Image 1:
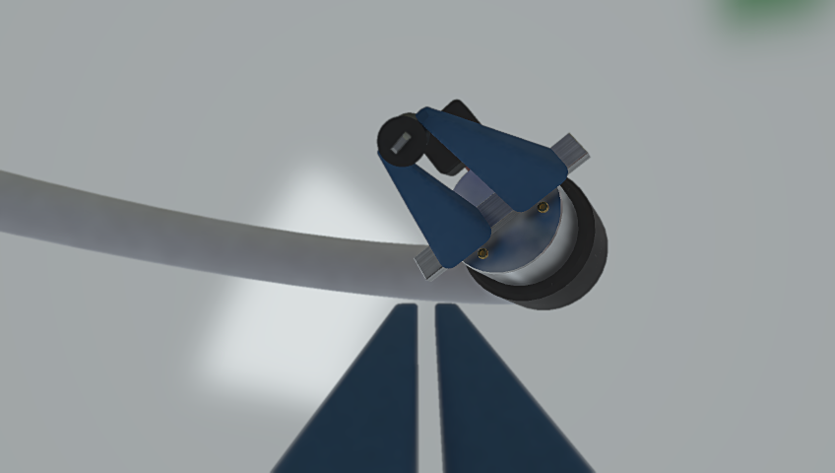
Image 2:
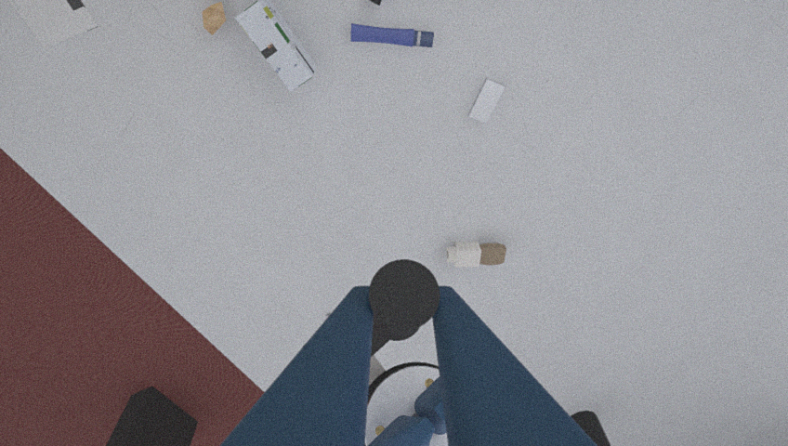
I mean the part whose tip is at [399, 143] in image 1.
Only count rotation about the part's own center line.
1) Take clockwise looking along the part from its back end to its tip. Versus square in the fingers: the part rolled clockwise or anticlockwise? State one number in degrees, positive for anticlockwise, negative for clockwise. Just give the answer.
-7
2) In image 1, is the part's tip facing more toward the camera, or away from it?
toward
